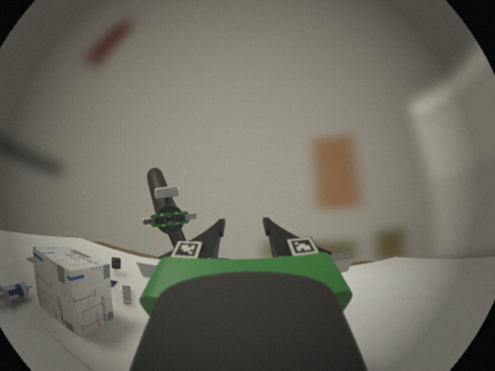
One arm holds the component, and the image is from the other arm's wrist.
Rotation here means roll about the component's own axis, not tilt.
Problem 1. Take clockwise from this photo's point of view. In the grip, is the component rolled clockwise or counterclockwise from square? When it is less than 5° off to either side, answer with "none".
clockwise
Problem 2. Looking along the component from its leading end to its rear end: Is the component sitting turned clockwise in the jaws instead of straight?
yes
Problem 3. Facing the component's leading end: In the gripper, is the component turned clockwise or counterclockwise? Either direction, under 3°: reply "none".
clockwise
